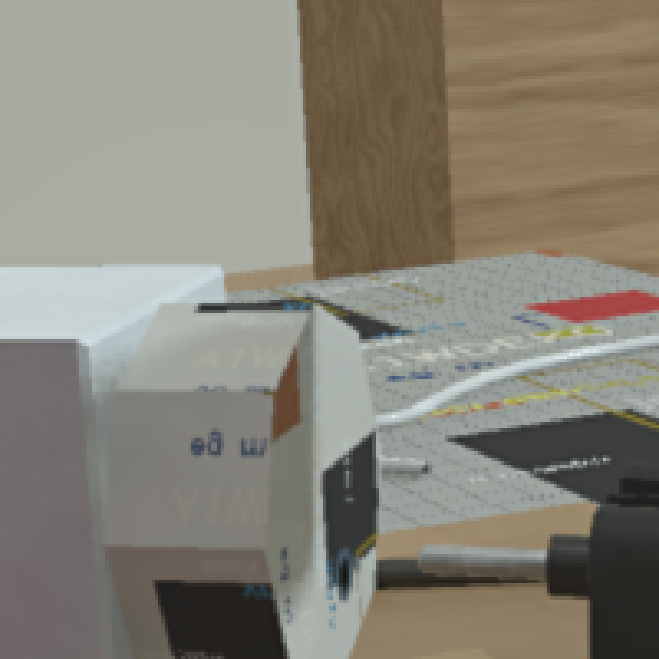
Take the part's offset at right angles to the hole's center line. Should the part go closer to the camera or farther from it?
Closer
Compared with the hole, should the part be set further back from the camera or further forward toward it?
Further forward
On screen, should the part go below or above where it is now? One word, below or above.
below
